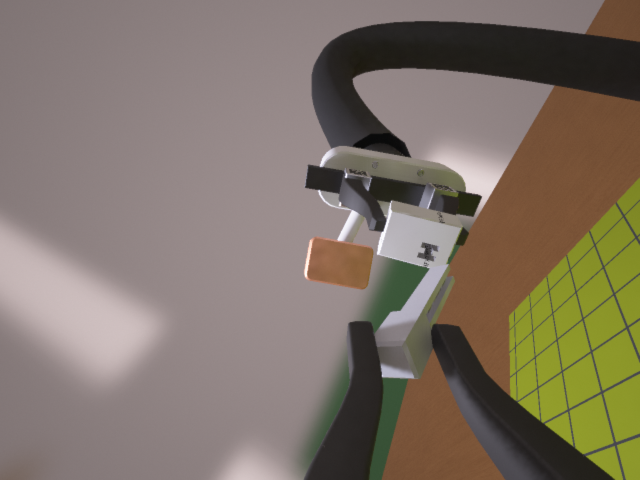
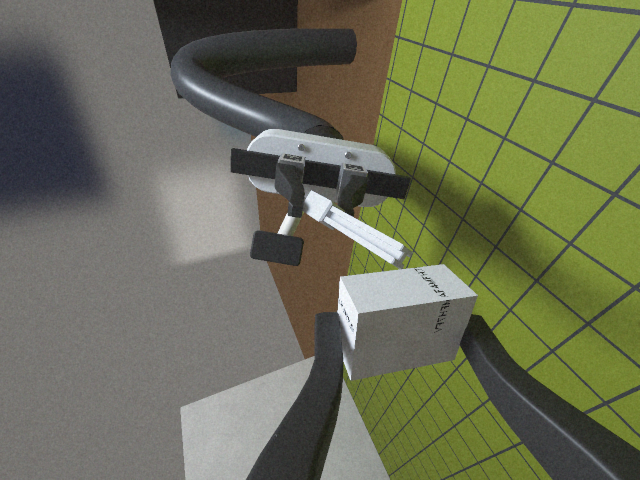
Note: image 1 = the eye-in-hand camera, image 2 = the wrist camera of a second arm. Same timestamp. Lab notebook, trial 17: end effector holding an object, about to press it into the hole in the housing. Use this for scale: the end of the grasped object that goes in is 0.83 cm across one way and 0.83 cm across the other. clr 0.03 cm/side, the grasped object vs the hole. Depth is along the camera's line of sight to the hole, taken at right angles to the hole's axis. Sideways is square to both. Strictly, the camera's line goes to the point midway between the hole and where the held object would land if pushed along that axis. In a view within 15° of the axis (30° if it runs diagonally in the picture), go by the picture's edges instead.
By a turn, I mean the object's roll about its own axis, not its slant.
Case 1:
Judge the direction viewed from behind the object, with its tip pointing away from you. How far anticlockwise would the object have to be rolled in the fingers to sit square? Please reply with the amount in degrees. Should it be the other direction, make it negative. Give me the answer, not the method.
-28.8

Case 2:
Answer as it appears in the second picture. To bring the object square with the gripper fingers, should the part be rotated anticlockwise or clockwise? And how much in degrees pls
28.8° anticlockwise

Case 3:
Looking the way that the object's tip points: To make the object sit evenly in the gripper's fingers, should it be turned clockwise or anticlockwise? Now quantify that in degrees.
28.8° clockwise
